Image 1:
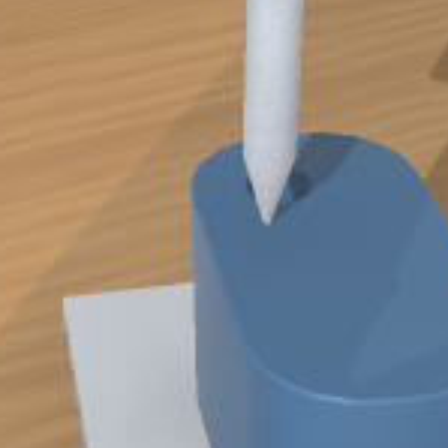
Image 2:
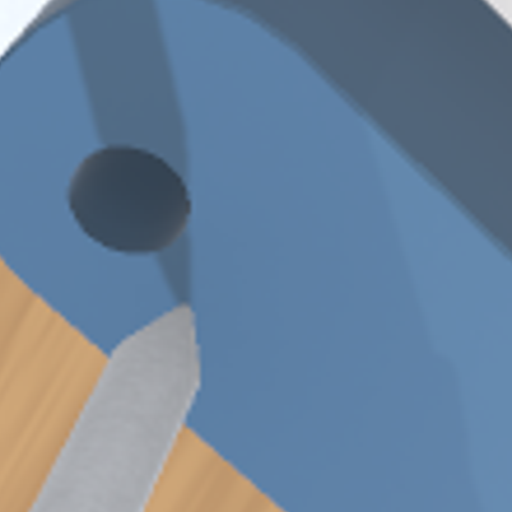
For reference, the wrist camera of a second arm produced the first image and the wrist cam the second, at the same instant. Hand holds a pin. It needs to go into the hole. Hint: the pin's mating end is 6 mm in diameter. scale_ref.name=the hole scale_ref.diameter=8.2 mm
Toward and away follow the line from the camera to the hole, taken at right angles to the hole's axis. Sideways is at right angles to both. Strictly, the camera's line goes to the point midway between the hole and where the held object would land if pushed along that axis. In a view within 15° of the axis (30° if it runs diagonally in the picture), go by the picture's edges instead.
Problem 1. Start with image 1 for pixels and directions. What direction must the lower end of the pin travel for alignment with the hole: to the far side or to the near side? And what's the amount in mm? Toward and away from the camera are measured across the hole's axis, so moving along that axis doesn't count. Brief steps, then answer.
Image 1: tip at [266, 221], hole at [279, 184]
Image 2: tip at [185, 309], hole at [129, 200]
Let g be the gap along the axis, d the offset away from image 1's camera, and s the offset to the right in image 1
s ≈ -1.4 mm
In image 1 it looks -4.2 mm out along the axis: 0.87 g + 0.5 d = -4.2
In image 2 it looks 7.2 mm across the axis (right is positive): -0.9 d + 0.44 s = 7.2
Solving: g = 0.2 mm, d = -8.7 mm
Final answer: 8.7 mm to the far side
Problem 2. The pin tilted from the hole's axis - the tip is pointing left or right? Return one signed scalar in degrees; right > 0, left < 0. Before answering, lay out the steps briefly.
Tip at [266, 221]
20 mm back along its center line: [272, 64]
If it were straight, that would be at [266, 63]
The difference has a component of 6.8 px right
At about 9.26 px/mm, that's 6.8 / 9.26 = 0.7 mm
Its back end leans asin(0.7 / 20) = 2° that way, so its tip points left
Final answer: -2
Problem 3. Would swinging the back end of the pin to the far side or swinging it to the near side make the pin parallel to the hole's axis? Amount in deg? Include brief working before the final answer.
If it were straight, the pin would be seen about 59° from end-on
It's seen about 58° from end-on
Its back end leans 59 - 58 = 1° to the near side, so its tip points to the far side
Final answer: 1° to the far side
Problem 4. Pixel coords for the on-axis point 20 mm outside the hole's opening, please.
[279, 31]
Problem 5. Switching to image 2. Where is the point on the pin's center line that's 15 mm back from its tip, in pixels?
[133, 417]
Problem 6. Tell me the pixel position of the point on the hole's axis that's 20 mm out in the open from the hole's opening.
[36, 339]
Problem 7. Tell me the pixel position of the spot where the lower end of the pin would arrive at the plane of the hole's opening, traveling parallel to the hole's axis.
[185, 308]
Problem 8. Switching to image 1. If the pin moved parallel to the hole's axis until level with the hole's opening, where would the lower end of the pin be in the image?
[266, 223]
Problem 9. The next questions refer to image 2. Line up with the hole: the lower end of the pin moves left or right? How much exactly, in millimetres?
7.0 mm left
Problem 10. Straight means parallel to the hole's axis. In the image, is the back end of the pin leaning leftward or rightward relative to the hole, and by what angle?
Rightward, 2°
